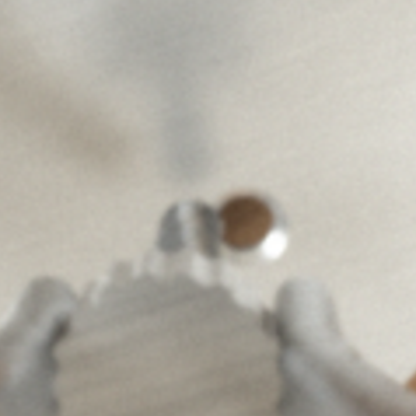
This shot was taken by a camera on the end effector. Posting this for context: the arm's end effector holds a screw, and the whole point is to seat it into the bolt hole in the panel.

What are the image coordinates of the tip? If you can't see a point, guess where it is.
(191, 229)
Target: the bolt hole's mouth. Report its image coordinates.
(245, 228)
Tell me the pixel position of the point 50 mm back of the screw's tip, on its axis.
(174, 340)
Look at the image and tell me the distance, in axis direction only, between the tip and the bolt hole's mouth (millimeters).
15.0 mm
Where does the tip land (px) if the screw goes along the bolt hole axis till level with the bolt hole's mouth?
(189, 193)
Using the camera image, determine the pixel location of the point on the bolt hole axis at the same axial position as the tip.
(251, 265)
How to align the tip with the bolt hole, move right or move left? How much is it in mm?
Right, 8.6 mm
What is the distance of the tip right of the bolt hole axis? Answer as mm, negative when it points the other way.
-8.6
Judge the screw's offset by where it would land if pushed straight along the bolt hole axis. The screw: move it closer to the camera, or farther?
Farther
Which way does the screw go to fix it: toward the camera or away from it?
Away from the camera, 7.2 mm.
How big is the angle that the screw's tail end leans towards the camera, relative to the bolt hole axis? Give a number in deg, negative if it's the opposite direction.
+9
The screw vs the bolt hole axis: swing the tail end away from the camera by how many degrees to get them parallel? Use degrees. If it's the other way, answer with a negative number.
+9
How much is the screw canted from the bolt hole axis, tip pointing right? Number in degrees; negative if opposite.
+2
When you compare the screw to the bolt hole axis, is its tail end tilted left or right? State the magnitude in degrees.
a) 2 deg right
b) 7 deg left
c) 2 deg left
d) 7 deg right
c
